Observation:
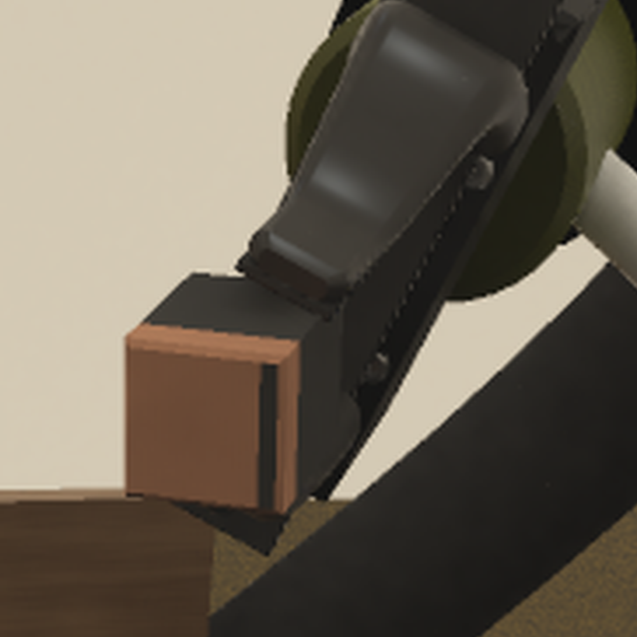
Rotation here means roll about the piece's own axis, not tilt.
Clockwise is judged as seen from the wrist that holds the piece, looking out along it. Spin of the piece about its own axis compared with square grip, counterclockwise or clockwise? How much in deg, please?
Clockwise, 24 degrees
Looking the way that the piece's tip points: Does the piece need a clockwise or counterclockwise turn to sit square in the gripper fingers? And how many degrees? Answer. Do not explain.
Counterclockwise, 24 degrees
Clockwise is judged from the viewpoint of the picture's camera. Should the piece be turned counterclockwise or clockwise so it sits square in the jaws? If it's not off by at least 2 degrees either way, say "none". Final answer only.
Clockwise
